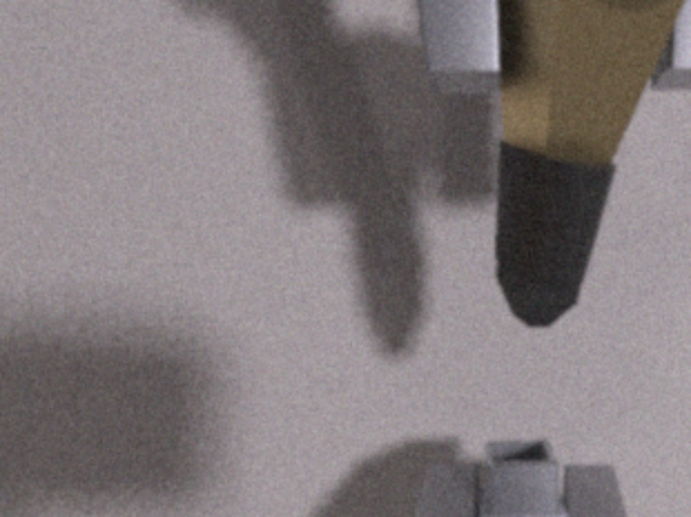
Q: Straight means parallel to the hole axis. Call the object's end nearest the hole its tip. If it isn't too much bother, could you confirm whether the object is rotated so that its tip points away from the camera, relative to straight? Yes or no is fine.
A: Yes
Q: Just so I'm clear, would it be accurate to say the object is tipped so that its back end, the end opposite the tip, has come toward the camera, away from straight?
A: Yes
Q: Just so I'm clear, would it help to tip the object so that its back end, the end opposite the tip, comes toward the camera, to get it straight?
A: No
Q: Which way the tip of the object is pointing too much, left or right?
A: It points too much to the left.
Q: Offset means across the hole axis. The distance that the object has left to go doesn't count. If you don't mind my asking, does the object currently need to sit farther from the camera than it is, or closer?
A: farther
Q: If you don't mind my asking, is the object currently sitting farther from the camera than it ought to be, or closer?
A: closer
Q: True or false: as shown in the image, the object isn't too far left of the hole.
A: True
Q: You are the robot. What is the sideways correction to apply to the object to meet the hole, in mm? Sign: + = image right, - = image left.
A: -2 mm
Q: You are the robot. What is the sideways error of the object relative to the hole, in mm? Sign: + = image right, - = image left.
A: +2 mm
